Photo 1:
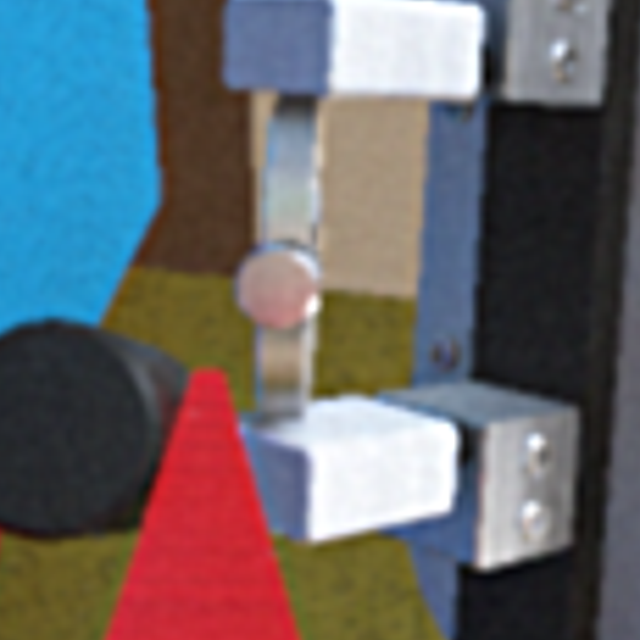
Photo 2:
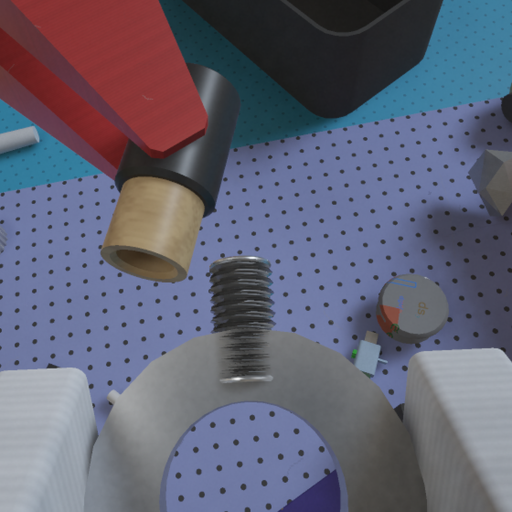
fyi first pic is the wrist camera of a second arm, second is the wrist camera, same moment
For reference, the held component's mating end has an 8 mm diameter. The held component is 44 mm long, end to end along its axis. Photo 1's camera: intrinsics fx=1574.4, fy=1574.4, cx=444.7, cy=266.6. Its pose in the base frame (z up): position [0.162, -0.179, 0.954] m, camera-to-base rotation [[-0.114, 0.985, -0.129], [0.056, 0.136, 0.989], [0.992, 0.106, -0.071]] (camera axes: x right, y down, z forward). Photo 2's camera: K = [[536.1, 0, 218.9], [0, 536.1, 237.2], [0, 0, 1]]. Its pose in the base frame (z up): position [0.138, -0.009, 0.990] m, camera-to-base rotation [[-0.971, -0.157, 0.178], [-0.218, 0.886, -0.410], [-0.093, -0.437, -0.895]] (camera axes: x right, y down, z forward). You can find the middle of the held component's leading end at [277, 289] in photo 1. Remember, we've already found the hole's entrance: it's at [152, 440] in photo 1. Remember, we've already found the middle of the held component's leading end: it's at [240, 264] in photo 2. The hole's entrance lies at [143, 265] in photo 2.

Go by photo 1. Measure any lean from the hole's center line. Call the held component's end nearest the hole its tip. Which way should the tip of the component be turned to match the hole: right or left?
Left
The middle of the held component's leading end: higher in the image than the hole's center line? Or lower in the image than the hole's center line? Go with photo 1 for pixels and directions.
higher
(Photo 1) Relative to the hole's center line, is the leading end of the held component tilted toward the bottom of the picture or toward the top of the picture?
down
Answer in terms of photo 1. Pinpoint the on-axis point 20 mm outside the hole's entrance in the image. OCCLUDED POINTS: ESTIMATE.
[196, 445]
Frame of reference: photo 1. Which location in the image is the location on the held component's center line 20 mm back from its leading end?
[289, 263]
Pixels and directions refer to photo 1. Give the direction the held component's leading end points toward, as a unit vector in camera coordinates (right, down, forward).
[0.04, 0.12, -0.99]
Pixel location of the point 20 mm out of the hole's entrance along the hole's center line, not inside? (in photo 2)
[102, 403]
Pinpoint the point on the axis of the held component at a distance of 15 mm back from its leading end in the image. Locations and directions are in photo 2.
[246, 388]
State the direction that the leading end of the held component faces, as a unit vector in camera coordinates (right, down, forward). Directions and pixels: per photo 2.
[-0.04, -0.95, 0.32]
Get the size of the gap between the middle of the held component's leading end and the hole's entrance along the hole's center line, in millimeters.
1.1
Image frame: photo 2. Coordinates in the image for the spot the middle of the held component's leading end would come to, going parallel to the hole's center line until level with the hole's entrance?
[241, 256]
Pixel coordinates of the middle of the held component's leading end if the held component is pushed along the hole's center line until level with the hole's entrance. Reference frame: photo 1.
[275, 287]
